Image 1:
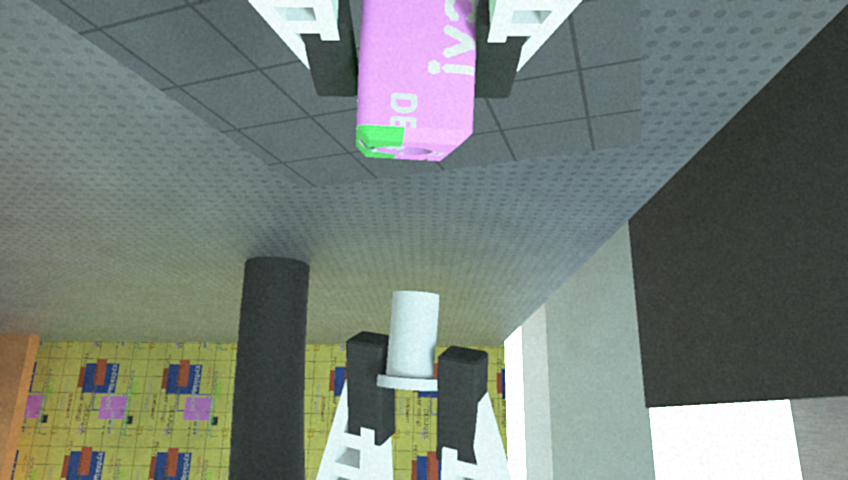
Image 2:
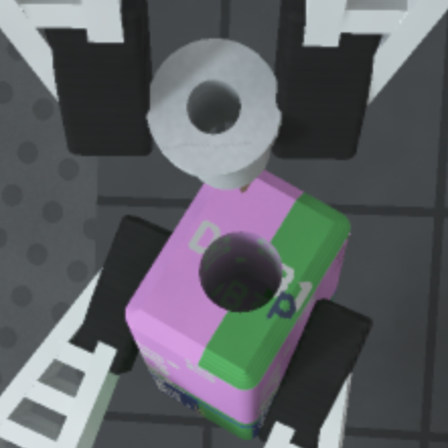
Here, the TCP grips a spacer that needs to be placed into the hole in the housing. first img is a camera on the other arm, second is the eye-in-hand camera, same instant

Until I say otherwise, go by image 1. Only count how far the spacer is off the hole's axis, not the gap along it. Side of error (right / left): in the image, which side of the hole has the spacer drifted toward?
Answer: Right

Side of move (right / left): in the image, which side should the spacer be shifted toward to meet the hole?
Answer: Left

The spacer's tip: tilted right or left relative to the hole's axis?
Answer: right

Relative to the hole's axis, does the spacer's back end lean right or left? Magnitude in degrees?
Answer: left, 2 degrees

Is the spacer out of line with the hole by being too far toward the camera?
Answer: No

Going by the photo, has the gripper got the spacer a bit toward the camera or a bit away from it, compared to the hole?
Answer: A bit away from the camera, 5 mm.

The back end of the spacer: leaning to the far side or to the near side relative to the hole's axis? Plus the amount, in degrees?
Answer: near side, 11 degrees

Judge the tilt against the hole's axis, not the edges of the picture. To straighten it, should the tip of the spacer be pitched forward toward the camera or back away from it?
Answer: The tip should be pitched forward toward the camera.

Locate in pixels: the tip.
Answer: x=416, y=293

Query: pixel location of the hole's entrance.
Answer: x=404, y=150

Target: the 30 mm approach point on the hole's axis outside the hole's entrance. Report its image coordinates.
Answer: x=398, y=302

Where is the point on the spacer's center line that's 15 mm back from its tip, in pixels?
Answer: x=410, y=368

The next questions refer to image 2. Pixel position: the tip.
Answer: x=227, y=146

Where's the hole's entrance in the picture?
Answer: x=240, y=271

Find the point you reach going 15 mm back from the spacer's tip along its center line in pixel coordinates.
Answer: x=217, y=115

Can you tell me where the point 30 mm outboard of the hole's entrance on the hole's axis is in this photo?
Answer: x=236, y=193

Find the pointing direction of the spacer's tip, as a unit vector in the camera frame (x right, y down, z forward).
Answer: [0.07, -0.04, 1.00]

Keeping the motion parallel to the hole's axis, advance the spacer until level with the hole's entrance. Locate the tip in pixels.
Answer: x=233, y=228

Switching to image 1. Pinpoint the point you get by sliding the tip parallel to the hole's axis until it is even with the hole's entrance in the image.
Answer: x=421, y=155
